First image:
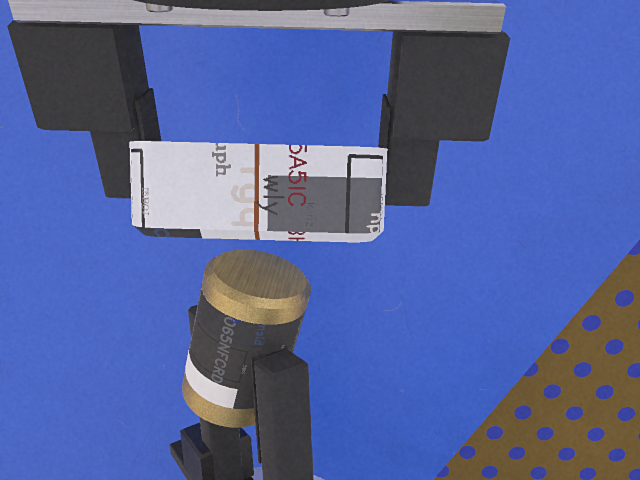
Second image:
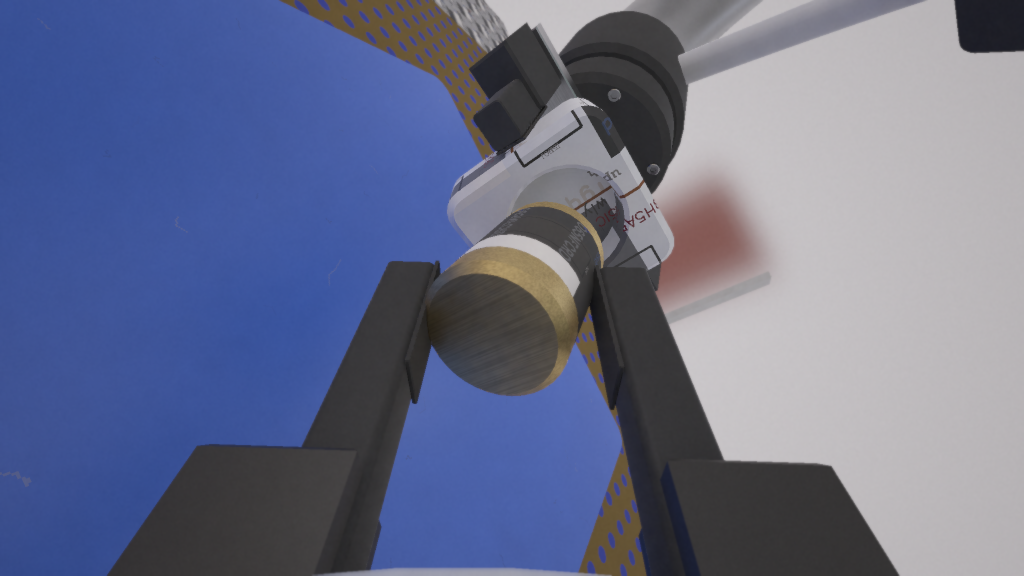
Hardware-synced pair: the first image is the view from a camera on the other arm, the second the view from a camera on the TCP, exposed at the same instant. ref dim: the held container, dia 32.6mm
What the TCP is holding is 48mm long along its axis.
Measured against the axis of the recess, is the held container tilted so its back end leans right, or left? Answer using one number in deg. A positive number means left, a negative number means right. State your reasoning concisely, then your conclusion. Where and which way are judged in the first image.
Leading end at (260, 272)
30 mm back along its center line: (241, 351)
If it were straight, that would be at (259, 367)
The difference has a component of 19.5 px left
At about 3.19 px/mm, that's 19.5 / 3.19 = 6.1 mm
Its back end leans asin(6.1 / 30) = 12° that way, so its leading end points right
Answer: 12
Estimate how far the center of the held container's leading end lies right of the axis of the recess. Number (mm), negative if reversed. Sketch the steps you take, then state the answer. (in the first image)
Leading end at (260, 272), recess at (264, 227)
Gap along the axis ≈ 14.6 mm
Pushed straight in, it lands at (261, 223)
Its miss has a component of 3.8 px left
Scale that way ≈ 3.49 px/mm
Offset = 3.8 / 3.49 = 1.1 mm
Answer: -1.1
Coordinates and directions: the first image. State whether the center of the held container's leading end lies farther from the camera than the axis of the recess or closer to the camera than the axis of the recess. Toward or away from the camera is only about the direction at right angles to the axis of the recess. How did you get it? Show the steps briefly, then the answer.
The first image: leading end at (260, 272), recess at (264, 227)
The second image: leading end at (549, 253), recess at (567, 227)
Let g be the gap along the axis, d the offset away from the first image's camera, and s the offset to the right in the first image
s ≈ -1.1 mm
In the first image it looks 13.6 mm out along the axis: 0.99 g - 0.12 d = 13.6
In the second image it looks -7.6 mm across the axis (right is positive): -1.0 d + 0.1 s = -7.6
Solving: g = 14.6 mm, d = 7.5 mm
Answer: farther
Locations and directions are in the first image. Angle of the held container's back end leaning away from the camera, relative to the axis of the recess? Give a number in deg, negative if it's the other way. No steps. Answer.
17
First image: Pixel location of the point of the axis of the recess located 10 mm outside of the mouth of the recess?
(264, 261)
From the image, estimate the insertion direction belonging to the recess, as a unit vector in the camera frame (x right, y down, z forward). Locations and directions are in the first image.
[0.03, -0.99, -0.14]
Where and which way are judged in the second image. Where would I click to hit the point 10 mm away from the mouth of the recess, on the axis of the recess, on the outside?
(571, 239)
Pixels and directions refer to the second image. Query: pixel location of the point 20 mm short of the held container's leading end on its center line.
(530, 281)
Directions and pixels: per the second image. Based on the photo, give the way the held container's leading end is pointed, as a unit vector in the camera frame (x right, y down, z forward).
[0.33, -0.42, 0.85]
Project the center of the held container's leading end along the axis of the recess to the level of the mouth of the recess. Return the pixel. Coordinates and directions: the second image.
(545, 234)
